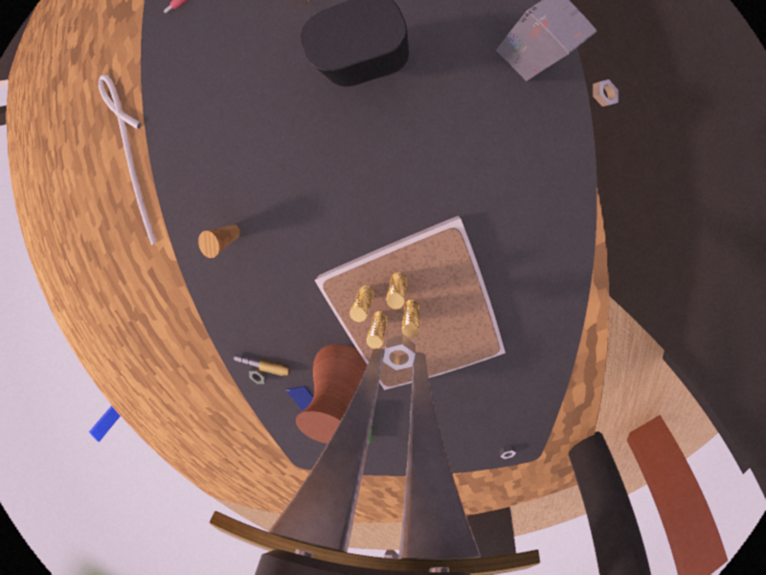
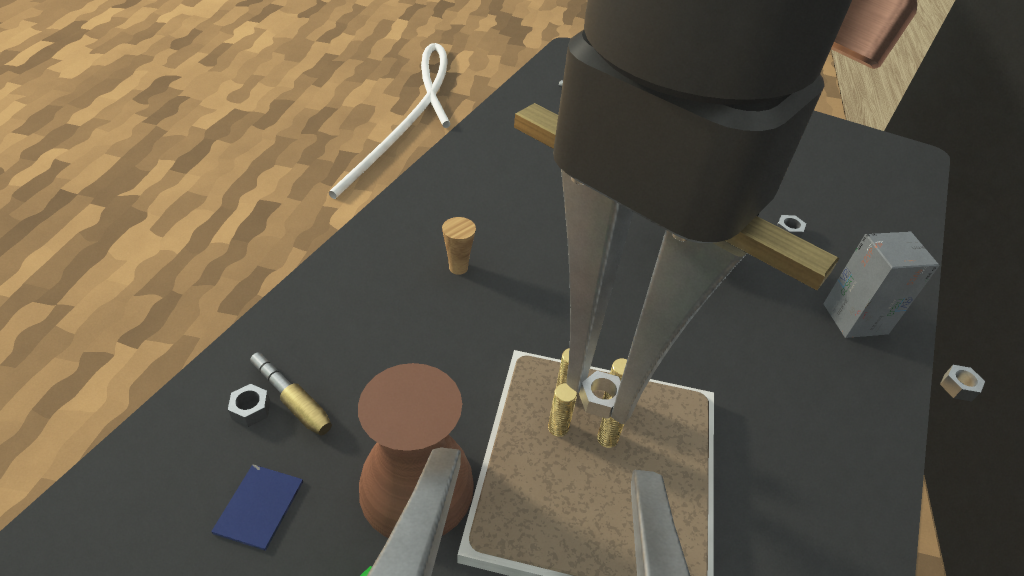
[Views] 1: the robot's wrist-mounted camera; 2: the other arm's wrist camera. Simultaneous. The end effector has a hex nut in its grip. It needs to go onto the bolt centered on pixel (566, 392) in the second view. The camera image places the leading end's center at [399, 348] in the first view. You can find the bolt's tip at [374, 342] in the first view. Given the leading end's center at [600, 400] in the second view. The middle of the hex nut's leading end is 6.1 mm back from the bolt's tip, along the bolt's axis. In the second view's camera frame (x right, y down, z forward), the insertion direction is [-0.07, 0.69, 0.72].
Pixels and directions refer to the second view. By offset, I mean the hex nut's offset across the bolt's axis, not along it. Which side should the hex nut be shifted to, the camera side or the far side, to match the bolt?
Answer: The far side, 4 mm.
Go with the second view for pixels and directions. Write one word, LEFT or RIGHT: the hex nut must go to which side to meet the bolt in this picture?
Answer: LEFT
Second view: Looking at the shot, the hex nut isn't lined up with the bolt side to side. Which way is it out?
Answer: Right
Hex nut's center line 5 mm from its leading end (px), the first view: [399, 353]
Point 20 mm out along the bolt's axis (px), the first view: [369, 365]
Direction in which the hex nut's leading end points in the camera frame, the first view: [0.11, -0.41, 0.91]
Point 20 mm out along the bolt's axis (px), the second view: [572, 363]
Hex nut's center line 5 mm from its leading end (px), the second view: [602, 393]
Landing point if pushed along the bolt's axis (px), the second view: [598, 408]
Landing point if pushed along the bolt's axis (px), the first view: [400, 341]
